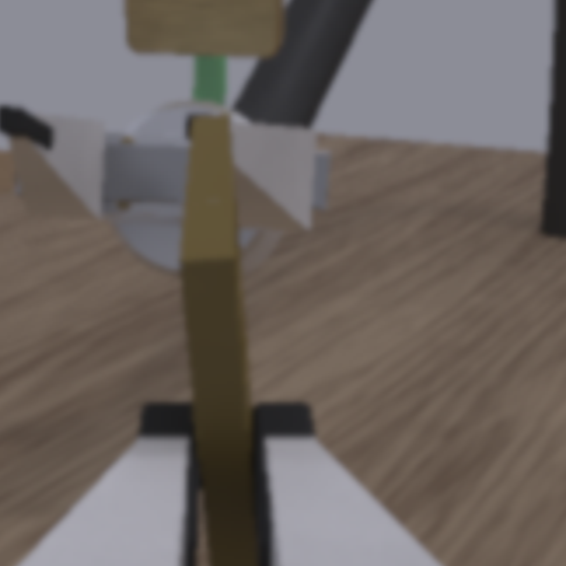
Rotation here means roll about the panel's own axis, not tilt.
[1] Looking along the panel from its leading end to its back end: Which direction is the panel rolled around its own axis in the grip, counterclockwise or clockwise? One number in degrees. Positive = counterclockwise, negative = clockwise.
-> -5

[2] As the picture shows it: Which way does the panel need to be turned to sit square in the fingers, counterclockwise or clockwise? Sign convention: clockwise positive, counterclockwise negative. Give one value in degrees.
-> 5

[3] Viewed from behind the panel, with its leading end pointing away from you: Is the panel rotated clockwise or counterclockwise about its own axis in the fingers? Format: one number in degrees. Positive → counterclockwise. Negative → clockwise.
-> 5
